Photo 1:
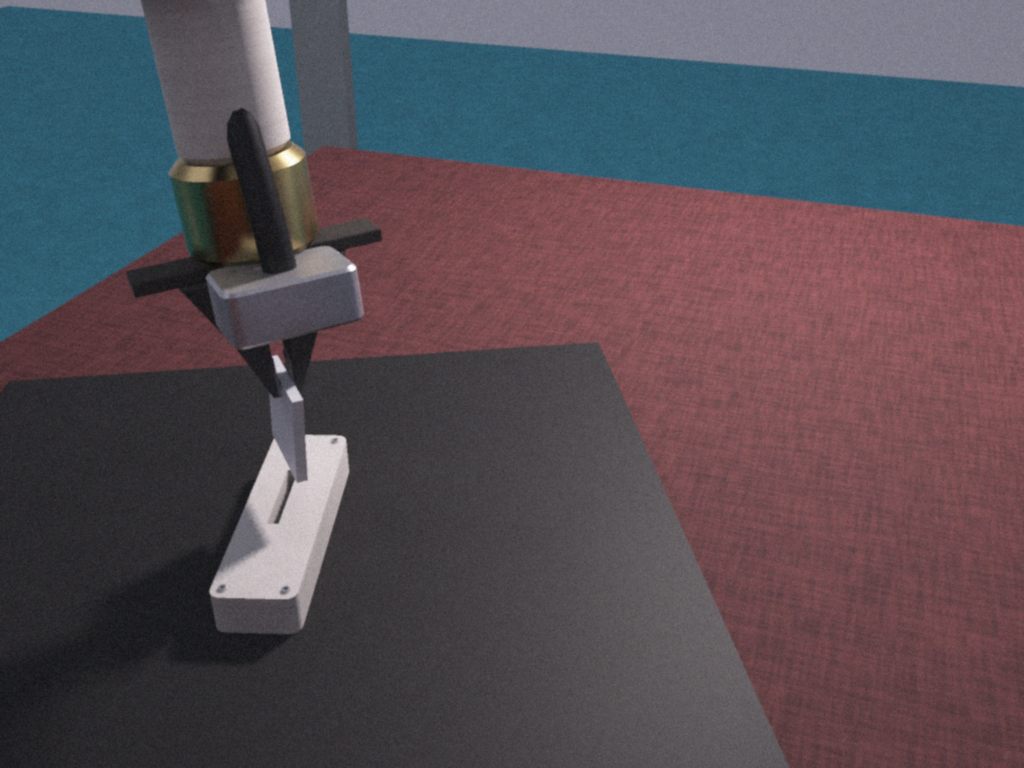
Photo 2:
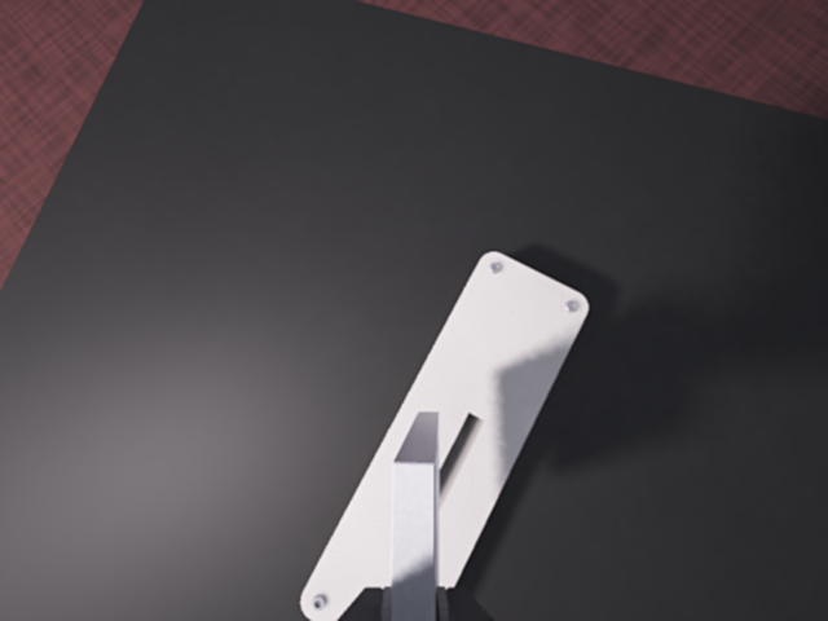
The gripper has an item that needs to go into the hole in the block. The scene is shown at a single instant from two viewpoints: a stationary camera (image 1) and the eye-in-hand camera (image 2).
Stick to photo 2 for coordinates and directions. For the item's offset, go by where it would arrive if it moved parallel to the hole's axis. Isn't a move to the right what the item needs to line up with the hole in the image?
Yes
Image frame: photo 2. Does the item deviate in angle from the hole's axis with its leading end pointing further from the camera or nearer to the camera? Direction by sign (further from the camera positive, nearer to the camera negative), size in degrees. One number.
2
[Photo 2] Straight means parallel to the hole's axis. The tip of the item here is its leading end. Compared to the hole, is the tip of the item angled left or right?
Right.
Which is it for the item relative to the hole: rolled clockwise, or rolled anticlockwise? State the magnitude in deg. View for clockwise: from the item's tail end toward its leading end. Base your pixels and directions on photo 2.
28° anticlockwise
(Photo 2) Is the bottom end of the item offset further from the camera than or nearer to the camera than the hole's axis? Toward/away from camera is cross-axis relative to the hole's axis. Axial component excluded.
nearer
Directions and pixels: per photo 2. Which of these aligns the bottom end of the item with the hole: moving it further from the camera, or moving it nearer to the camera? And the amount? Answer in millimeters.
3.0 mm further
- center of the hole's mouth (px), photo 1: (283, 495)
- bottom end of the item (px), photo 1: (289, 457)
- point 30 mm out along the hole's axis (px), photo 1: (276, 445)
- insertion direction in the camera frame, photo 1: [0.00, 0.86, 0.51]
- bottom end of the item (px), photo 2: (428, 504)
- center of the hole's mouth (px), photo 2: (444, 480)
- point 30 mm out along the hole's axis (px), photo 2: (451, 531)
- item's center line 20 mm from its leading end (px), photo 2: (423, 549)
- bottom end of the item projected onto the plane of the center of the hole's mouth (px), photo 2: (428, 471)
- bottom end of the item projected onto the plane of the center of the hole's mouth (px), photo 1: (294, 496)
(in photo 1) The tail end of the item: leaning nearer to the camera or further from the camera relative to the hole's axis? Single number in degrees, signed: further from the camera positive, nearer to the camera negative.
-1
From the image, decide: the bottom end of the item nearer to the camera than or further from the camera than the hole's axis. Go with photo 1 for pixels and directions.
nearer
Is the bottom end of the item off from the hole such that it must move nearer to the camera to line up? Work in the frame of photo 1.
no
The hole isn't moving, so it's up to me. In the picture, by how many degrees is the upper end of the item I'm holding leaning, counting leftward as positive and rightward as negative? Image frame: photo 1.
-3°
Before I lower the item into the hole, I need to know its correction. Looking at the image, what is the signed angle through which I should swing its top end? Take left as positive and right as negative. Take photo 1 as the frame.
3°
